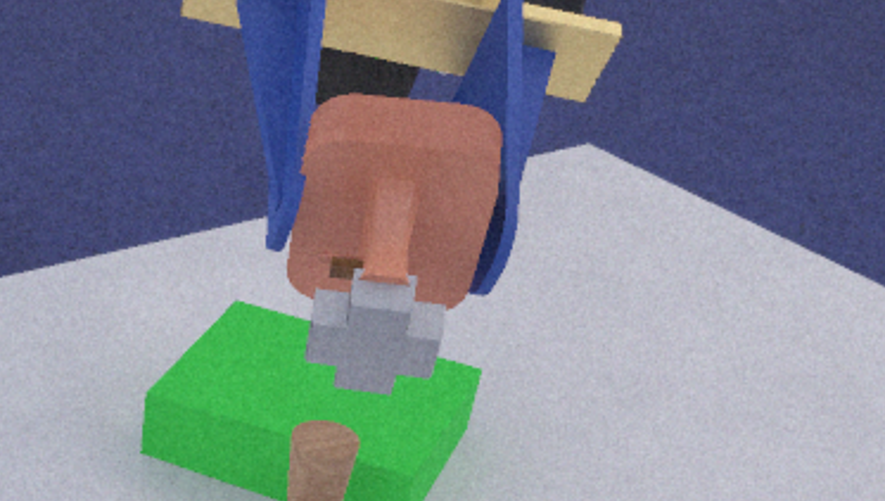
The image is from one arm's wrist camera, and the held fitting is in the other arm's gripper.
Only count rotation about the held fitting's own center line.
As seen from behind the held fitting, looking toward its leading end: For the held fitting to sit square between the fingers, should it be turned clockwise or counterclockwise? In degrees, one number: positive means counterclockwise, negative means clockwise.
11
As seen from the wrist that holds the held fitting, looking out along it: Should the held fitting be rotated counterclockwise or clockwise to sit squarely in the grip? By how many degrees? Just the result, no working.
11° counterclockwise
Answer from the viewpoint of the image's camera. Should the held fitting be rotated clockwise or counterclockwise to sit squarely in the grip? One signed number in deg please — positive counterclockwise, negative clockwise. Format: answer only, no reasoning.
-11
